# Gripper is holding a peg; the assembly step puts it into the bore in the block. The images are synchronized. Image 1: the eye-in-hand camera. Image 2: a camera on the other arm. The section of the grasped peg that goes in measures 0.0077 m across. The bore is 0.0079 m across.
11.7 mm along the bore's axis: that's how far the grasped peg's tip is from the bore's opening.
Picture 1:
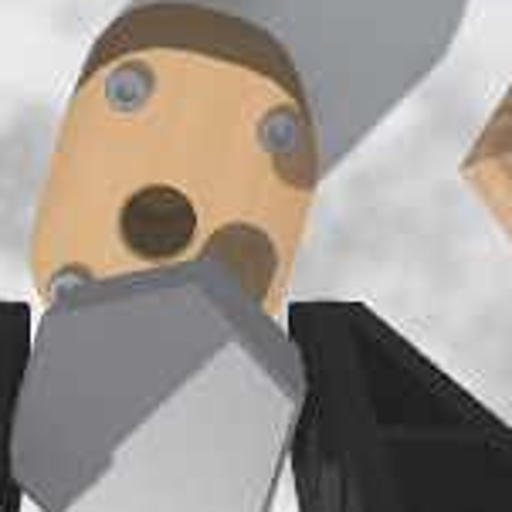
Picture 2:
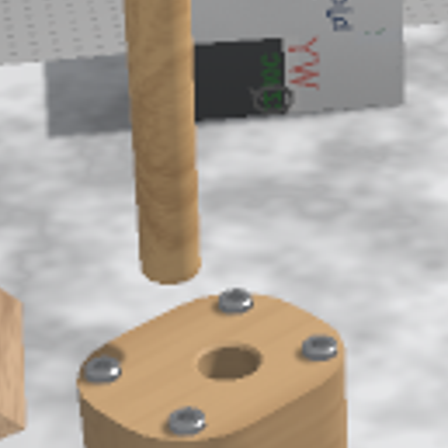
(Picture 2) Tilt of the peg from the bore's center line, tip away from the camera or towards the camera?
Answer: away
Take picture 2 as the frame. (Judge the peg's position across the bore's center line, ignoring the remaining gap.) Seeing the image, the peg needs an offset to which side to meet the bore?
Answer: The right
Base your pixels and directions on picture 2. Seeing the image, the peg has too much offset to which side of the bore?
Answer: The left
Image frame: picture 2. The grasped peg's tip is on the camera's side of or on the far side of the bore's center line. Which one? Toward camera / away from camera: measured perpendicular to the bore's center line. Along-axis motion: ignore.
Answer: far side
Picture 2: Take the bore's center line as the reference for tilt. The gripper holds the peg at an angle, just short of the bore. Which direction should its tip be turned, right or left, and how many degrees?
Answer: Right, 2 degrees
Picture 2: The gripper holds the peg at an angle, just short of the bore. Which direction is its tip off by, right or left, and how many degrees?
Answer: Left, 2 degrees
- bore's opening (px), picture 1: (159, 222)
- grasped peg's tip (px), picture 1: (239, 260)
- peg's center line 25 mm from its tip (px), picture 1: (213, 308)
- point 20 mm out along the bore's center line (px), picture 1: (153, 274)
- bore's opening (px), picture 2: (227, 360)
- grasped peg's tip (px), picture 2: (170, 265)
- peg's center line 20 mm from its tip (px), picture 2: (164, 138)
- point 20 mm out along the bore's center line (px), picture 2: (218, 227)
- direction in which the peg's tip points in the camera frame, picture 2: [-0.07, 0.75, 0.65]
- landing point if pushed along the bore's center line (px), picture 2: (177, 341)
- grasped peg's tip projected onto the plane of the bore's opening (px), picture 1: (237, 230)
